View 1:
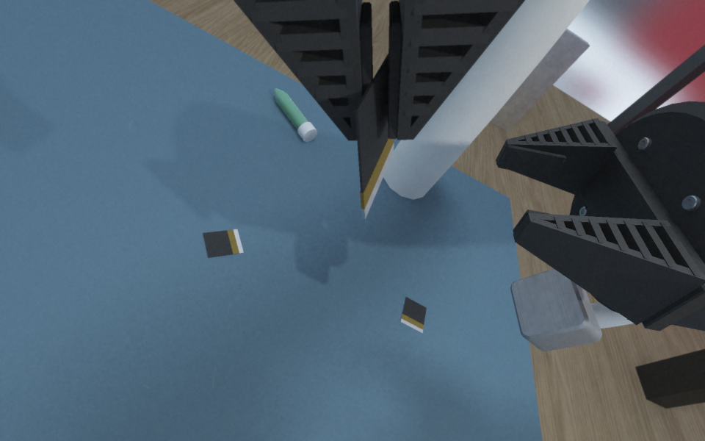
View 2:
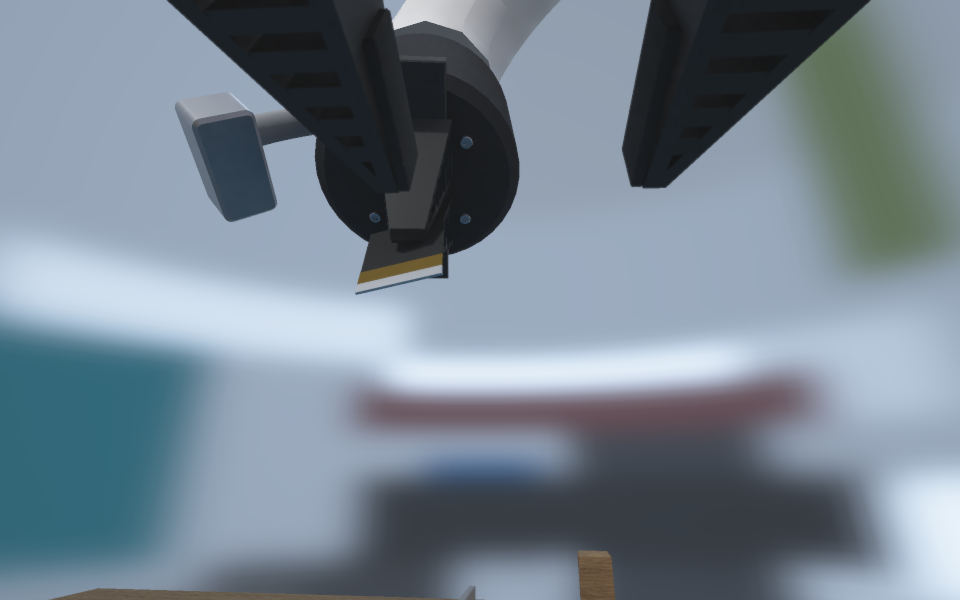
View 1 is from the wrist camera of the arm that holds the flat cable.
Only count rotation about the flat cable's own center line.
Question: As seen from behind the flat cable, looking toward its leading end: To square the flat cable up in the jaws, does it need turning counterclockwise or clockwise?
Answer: counterclockwise
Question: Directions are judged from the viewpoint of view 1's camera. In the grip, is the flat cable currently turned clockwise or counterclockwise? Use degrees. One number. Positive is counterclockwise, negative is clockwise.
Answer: -17
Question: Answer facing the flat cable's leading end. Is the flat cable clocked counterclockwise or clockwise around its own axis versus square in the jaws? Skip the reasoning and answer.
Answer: counterclockwise
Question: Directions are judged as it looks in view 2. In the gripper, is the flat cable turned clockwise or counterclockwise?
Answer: counterclockwise
